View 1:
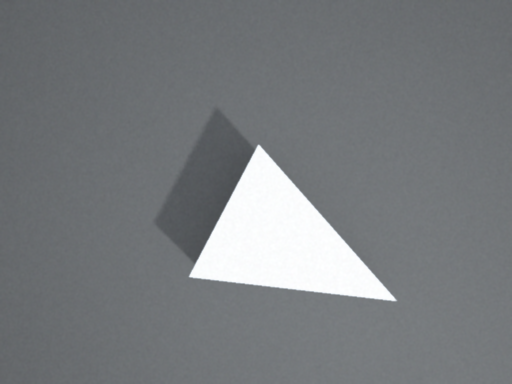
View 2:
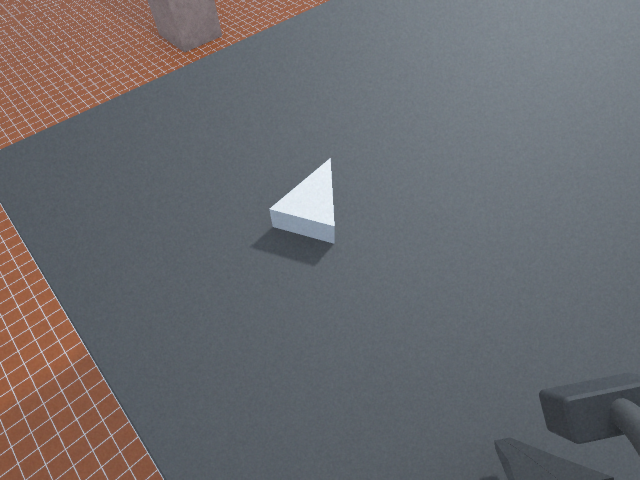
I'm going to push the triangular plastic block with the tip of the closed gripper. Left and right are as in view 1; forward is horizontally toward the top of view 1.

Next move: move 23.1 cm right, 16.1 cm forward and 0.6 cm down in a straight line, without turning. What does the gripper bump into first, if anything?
Nothing
